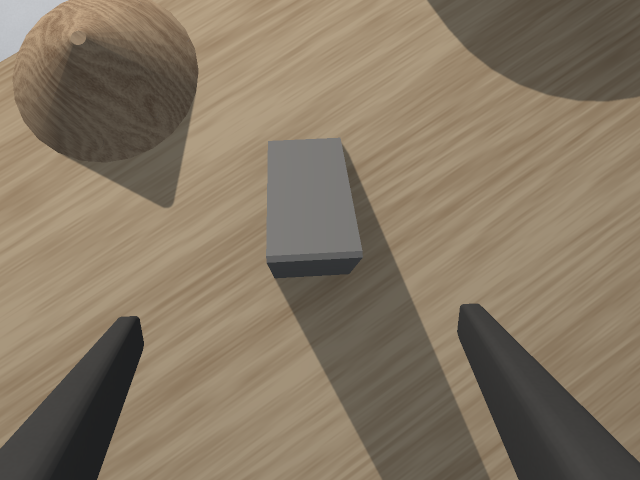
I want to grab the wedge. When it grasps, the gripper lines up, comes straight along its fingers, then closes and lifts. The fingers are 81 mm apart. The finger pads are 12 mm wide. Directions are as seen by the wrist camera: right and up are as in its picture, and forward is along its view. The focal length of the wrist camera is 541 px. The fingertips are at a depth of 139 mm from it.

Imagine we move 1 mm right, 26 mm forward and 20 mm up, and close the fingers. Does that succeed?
Yes

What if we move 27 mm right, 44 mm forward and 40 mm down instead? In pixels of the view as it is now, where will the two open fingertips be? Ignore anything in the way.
[265, 428] and [504, 418]
